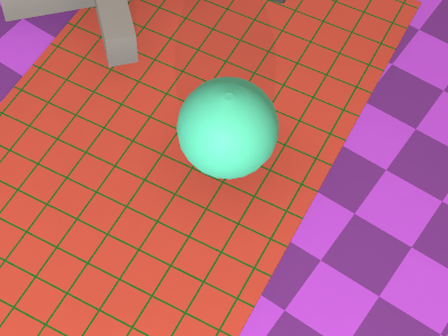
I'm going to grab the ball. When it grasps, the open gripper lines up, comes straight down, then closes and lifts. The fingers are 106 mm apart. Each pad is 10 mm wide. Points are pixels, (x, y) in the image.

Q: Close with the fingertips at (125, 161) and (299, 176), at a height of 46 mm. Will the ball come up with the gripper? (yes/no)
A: no
